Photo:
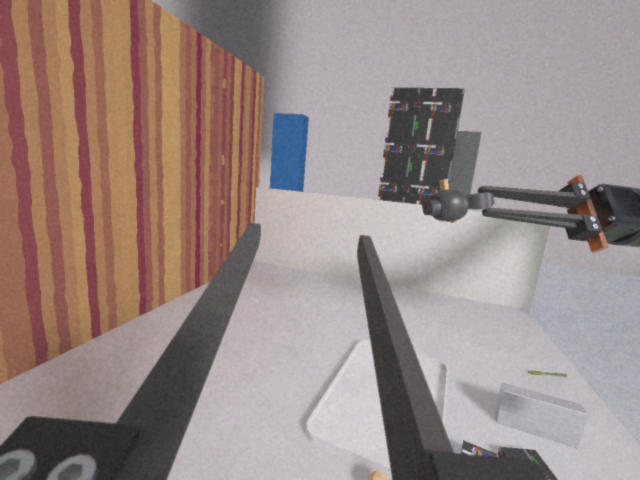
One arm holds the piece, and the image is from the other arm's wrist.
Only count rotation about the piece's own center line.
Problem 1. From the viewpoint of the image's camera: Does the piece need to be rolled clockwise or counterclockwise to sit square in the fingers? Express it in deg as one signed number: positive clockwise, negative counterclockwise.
-30

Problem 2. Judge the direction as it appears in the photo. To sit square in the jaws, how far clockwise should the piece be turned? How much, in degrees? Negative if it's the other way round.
-30

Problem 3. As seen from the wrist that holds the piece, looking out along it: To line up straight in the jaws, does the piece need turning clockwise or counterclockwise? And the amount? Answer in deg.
Clockwise, 30 deg

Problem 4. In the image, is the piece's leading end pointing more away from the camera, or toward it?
Toward
